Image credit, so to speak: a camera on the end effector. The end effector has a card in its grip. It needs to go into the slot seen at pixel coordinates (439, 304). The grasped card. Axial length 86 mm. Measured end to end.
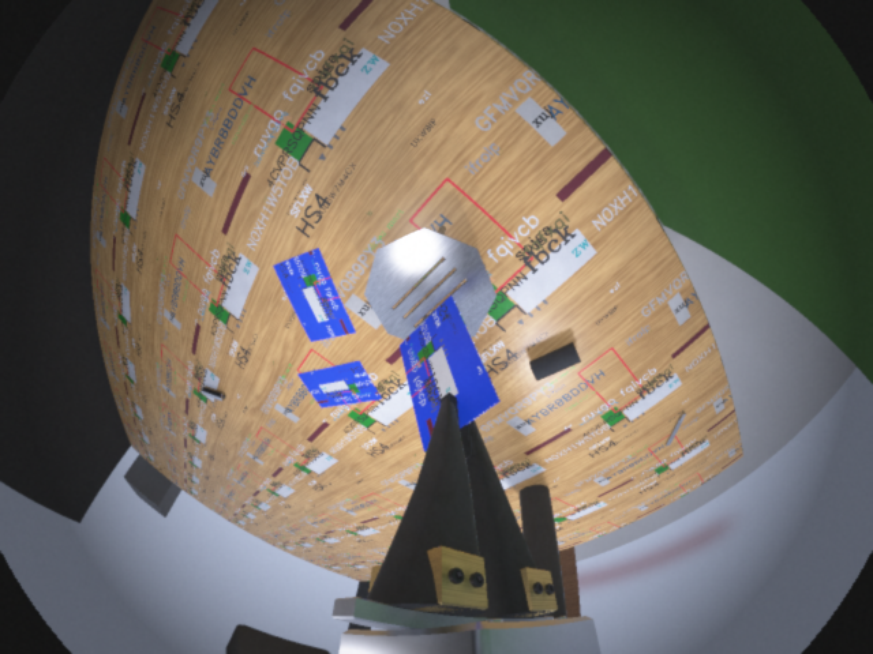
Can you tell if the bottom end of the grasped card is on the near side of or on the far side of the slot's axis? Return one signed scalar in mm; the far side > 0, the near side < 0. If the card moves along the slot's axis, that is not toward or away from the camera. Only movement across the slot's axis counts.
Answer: +10
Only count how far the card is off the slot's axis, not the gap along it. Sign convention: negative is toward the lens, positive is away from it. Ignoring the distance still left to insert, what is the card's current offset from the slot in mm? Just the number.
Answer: 10
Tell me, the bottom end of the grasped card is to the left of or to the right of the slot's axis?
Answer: left
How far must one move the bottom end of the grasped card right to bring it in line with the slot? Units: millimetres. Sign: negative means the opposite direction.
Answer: +7
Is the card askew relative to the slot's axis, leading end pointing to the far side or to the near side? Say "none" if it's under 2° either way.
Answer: near side
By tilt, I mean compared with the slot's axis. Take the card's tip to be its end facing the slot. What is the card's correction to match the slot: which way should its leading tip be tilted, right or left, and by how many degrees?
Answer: Right, 21.5 degrees
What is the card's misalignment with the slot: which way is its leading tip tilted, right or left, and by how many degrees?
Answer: Left, 21.5 degrees
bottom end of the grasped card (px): (424, 321)
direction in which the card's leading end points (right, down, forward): [-0.23, -0.66, 0.72]
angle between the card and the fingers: 20.4°
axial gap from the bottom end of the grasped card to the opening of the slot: 10 mm
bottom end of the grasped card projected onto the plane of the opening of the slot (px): (426, 314)
